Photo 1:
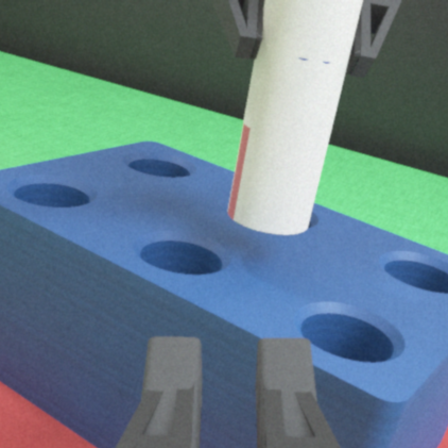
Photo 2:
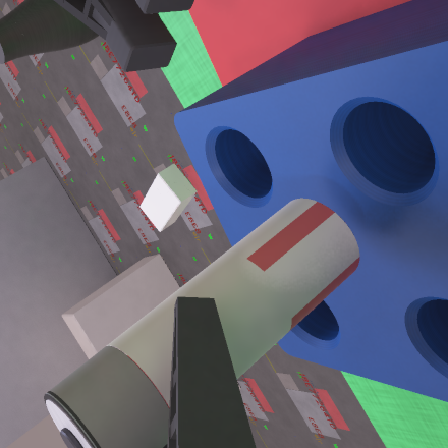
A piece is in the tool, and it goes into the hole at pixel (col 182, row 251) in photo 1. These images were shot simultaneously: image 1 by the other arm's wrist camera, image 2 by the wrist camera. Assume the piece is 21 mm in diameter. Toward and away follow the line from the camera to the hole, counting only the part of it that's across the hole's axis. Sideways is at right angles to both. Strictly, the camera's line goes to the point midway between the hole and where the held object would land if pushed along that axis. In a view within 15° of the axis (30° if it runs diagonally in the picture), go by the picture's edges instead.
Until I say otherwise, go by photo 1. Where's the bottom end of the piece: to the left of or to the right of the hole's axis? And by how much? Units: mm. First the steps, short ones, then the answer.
Leading end at x=267, y=219, hole at x=182, y=251
Gap along the axis ≈ 11.1 mm
Pushed straight in, it lands at x=259, y=258
Its miss has a component of 76.5 px to the right
Scale that way ≈ 3.81 px/mm
Offset = 76.5 / 3.81 = 20.1 mm
So: 20.1 mm right
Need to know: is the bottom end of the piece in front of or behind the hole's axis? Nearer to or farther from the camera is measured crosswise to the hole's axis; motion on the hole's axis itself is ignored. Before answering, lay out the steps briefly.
Photo 1: leading end at x=267, y=219, hole at x=182, y=251
Photo 2: leading end at x=320, y=237, hole at x=380, y=153
Let g be the gap along the axis, d the offset away from photo 1's camera, and s the offset to the right in photo 1
s ≈ 20.1 mm
In photo 1 it looks 11.5 mm out along the axis: 0.91 g + 0.42 d - 0.03 s = 11.5
In photo 2 it looks 6.9 mm across the axis (down is positive): 0.99 d + 0.11 s = 6.9
Solving: g = 11.1 mm, d = 4.7 mm
So: behind
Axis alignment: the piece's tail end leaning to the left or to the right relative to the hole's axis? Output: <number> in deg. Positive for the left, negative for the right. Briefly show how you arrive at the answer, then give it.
Leading end at x=267, y=219
50 mm back along its center line: x=311, y=8
If it were straight, that would be at x=312, y=8
The difference has a component of 0.8 px to the left
At about 4.52 px/mm, that's 0.8 / 4.52 = 0.2 mm
Its tail end leans asin(0.2 / 50) = 0° that way
So: 0
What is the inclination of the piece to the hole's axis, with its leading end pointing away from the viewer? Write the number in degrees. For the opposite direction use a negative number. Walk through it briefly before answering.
If it were straight, the piece would be seen about 69° from end-on
It's seen about 71° from end-on
Its tail end leans 71 - 69 = 2° away from the viewer, so its leading end points toward the viewer
So: -2
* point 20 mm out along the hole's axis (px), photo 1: x=193, y=177
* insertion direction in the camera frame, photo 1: [-0.16, 0.85, 0.50]
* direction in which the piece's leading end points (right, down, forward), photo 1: [-0.16, 0.86, 0.48]
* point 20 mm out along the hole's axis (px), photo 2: x=318, y=199
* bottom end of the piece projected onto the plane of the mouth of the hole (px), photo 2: x=350, y=212
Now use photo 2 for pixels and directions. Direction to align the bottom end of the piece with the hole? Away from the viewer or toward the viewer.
toward
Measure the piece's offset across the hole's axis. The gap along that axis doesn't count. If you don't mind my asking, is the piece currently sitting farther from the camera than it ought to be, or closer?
farther
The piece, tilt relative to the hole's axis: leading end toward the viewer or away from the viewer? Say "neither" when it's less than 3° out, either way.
neither
